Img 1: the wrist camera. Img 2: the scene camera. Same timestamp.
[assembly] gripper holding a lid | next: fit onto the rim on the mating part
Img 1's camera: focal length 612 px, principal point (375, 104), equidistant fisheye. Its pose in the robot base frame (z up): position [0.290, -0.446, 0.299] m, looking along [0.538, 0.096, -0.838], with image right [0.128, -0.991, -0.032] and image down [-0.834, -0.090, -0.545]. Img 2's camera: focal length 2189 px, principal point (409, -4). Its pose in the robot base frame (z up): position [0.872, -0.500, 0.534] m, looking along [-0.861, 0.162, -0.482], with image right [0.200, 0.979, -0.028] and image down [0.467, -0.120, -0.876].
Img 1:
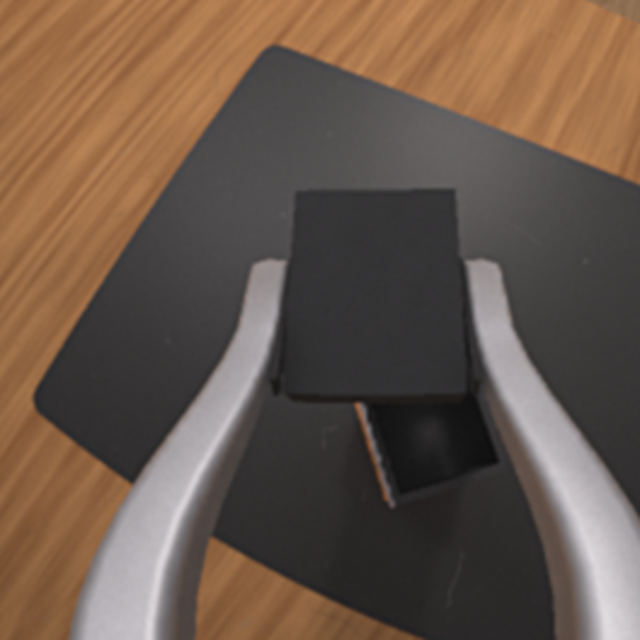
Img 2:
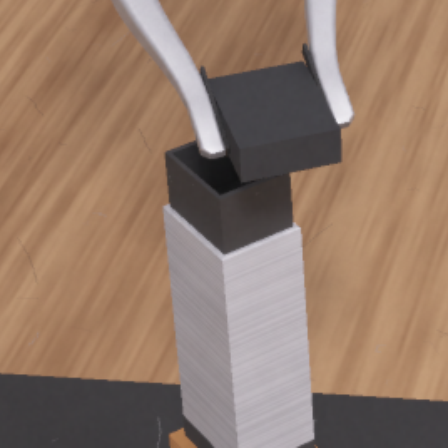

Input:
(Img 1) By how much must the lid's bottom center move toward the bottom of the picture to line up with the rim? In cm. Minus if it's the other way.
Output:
2.09
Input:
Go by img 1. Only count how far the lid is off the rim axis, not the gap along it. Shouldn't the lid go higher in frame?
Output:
No
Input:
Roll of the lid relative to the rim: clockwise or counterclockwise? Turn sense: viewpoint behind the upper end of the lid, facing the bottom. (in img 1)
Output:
Clockwise
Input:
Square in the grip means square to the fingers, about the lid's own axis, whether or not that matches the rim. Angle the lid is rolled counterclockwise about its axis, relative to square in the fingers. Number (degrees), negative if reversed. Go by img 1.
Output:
-0.2
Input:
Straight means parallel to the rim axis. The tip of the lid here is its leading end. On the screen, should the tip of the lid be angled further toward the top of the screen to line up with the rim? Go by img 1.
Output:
Yes
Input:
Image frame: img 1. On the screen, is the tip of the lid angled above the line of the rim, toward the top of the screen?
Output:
No
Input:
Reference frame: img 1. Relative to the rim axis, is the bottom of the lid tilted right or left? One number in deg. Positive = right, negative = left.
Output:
0.3
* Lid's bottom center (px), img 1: (377, 306)
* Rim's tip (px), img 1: (429, 417)
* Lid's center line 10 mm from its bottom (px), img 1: (375, 290)
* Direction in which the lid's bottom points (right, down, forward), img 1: [0.04, 0.58, 0.81]
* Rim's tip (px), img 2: (226, 161)
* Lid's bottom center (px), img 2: (274, 137)
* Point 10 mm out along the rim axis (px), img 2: (224, 134)
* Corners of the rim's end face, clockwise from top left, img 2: (164, 152), (233, 125), (290, 171), (219, 200)
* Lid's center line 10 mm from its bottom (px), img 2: (272, 109)
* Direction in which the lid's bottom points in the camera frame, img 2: [0.01, 0.86, 0.52]
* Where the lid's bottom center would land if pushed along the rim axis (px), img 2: (277, 189)
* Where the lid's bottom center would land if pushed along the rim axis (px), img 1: (379, 326)
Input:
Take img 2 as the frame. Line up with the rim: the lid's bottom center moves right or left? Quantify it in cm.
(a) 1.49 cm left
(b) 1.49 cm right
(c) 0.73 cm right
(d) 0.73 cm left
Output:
a
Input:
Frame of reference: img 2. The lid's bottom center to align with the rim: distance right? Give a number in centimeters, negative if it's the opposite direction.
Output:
-1.49
